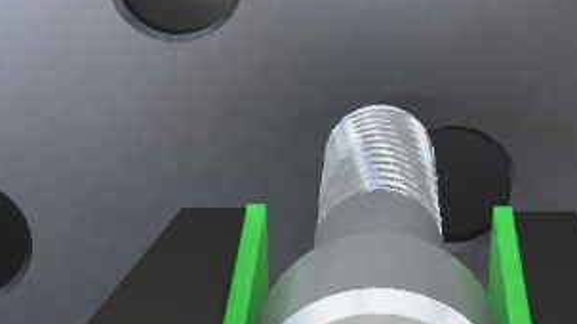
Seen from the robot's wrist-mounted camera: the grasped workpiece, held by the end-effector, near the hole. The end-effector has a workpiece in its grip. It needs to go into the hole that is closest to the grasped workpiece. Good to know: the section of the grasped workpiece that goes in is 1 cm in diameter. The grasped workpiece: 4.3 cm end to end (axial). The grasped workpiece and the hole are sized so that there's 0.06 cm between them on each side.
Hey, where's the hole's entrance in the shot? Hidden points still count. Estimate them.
(453, 189)
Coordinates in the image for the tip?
(379, 153)
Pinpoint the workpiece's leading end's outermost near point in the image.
(375, 103)
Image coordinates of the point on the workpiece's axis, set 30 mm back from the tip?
(378, 313)
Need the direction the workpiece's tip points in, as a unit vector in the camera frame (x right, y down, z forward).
[-0.03, -0.24, 0.97]
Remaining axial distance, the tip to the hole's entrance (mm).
3 mm
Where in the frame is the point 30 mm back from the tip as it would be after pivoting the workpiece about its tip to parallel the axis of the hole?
(377, 286)
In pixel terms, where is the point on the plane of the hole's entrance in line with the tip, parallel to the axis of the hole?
(379, 143)
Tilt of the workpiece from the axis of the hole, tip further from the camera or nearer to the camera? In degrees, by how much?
nearer, 4°
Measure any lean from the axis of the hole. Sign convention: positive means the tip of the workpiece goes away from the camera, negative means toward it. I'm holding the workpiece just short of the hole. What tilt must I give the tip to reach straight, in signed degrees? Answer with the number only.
4
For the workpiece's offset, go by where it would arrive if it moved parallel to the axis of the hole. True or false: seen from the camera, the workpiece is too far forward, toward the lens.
True
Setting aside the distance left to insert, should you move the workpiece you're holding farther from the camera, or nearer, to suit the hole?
Farther
